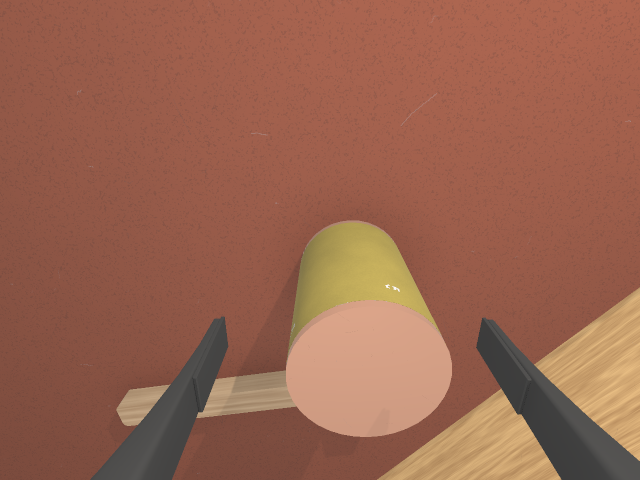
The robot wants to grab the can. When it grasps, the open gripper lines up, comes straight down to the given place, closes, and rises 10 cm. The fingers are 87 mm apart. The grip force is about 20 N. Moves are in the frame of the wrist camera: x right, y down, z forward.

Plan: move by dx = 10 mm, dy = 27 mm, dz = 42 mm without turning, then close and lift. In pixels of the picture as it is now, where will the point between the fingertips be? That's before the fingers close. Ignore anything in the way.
[365, 365]

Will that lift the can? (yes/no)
yes

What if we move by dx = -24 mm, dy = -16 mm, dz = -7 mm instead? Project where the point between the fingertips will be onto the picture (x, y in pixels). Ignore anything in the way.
[280, 287]

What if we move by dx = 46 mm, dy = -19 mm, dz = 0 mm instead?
[485, 276]

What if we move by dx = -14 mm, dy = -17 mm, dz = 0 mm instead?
[312, 282]

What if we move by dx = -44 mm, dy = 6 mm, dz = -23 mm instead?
[201, 376]

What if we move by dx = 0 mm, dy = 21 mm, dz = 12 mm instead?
[349, 379]

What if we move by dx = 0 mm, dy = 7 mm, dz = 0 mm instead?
[352, 352]

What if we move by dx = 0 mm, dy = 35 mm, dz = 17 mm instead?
[348, 409]

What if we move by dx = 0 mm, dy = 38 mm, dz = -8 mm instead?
[354, 456]
